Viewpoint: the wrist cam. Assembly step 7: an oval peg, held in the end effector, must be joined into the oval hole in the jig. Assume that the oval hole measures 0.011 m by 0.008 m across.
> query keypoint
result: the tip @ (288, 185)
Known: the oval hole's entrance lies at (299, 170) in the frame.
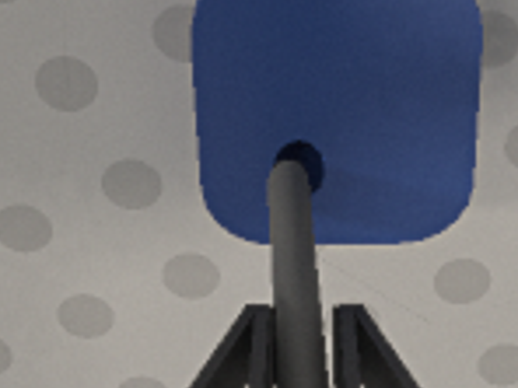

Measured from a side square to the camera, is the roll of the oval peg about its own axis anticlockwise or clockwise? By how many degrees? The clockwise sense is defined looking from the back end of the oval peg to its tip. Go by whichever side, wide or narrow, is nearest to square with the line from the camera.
Clockwise, 3 degrees
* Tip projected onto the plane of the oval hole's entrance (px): (288, 183)

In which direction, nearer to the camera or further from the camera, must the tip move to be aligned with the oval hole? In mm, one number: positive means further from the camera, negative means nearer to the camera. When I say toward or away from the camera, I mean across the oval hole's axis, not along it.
-3
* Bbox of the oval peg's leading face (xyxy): [267, 160, 308, 208]
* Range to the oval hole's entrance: 16.8 cm

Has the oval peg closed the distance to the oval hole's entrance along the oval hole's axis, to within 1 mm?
Yes

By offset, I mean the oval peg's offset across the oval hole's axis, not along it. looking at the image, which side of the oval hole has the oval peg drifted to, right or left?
left
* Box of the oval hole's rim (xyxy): [274, 141, 324, 198]
